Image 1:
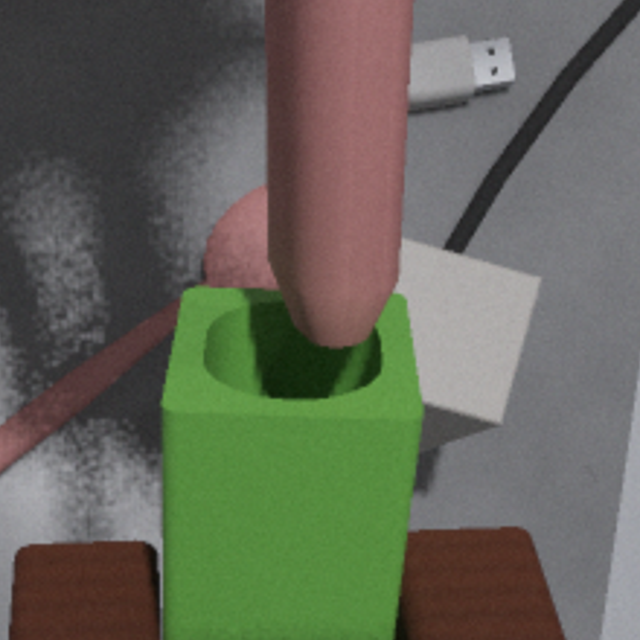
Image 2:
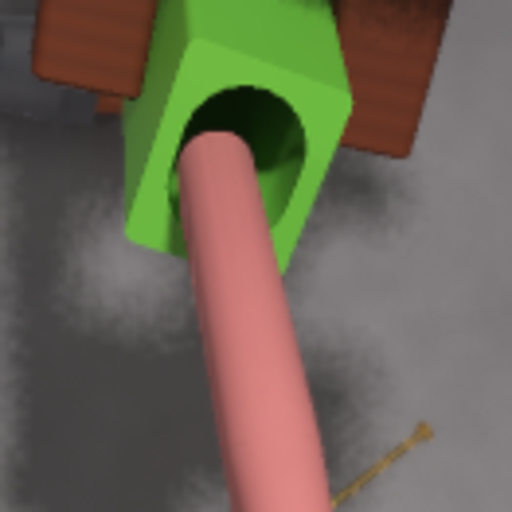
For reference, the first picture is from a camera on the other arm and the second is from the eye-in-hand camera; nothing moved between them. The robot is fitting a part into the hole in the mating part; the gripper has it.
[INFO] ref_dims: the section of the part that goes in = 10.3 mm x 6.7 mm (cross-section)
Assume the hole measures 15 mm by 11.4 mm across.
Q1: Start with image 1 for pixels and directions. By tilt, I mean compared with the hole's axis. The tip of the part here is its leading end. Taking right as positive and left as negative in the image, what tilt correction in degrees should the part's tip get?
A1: -3.2°
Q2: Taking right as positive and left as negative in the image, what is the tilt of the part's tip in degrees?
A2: 3.2°
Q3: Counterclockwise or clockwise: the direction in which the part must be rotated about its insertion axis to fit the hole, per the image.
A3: clockwise
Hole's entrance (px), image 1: (292, 347)
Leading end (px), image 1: (330, 327)
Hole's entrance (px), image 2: (236, 169)
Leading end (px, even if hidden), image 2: (212, 168)
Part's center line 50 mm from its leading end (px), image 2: (278, 490)
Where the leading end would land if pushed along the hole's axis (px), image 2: (211, 161)
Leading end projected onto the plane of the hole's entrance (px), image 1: (329, 347)
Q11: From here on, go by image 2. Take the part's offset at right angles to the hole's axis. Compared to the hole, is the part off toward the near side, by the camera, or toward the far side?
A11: Toward the near side, 1.0 mm.
